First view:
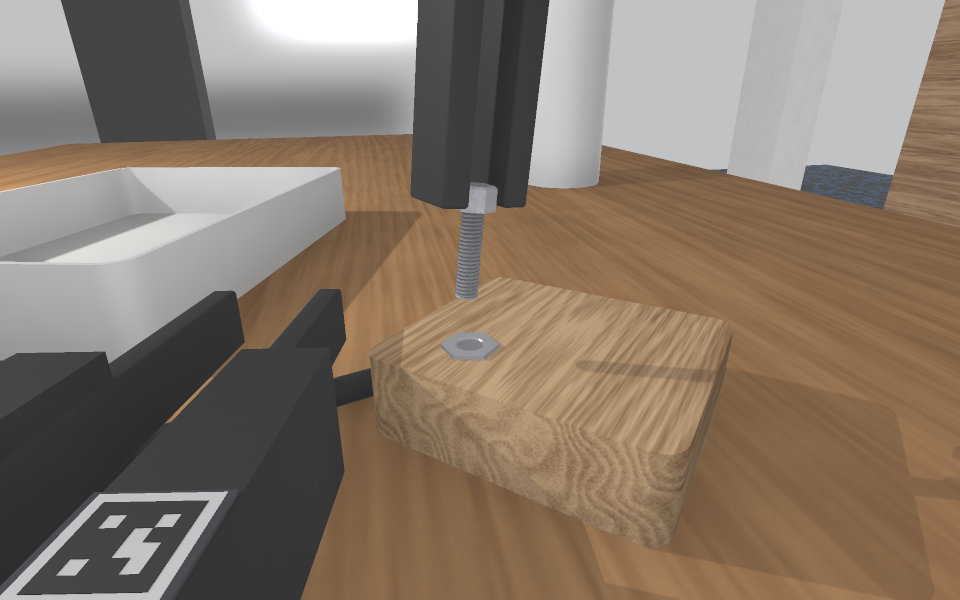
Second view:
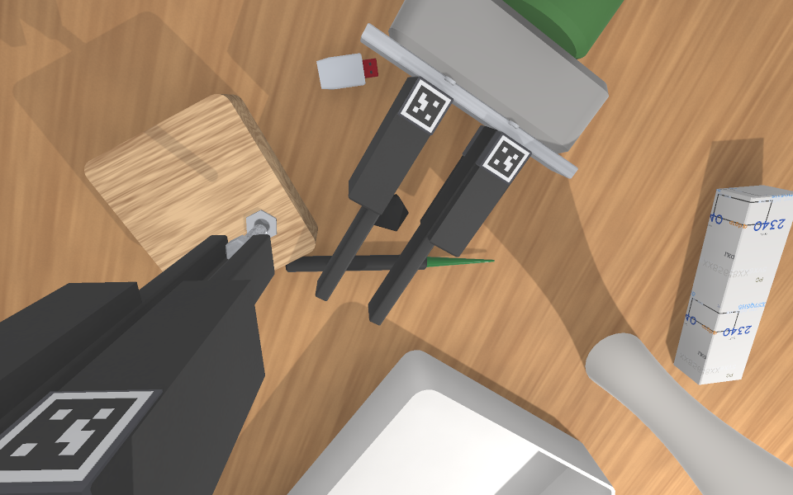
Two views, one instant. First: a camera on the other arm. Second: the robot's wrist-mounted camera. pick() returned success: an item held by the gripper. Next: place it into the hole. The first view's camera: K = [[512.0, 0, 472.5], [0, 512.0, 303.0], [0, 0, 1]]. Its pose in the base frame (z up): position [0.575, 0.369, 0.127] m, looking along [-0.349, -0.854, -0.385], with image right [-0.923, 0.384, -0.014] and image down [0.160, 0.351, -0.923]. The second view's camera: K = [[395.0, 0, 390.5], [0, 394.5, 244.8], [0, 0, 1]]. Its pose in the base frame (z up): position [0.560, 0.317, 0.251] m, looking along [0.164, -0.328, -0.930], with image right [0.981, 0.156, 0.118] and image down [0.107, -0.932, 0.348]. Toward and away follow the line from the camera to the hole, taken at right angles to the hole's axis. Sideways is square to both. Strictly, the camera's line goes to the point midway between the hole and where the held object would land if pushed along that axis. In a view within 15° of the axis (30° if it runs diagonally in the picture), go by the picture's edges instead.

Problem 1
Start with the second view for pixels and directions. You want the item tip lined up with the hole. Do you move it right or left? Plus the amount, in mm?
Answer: Left, 0.5 mm
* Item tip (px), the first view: (466, 296)
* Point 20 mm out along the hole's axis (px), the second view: (252, 240)
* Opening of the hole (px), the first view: (469, 343)
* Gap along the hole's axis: 15.5 mm
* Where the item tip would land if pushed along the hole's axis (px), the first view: (467, 350)
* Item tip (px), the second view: (260, 230)
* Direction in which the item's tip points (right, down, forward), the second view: [-0.01, -0.34, 0.94]
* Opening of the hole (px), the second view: (261, 226)
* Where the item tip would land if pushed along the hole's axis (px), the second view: (266, 220)
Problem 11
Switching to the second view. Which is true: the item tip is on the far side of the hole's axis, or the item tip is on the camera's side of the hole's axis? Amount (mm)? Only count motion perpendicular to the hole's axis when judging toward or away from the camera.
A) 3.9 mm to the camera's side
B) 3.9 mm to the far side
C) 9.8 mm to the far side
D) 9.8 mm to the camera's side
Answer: A
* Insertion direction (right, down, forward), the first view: [0.01, 0.92, 0.39]
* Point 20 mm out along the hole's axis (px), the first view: (468, 274)
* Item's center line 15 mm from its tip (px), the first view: (470, 238)
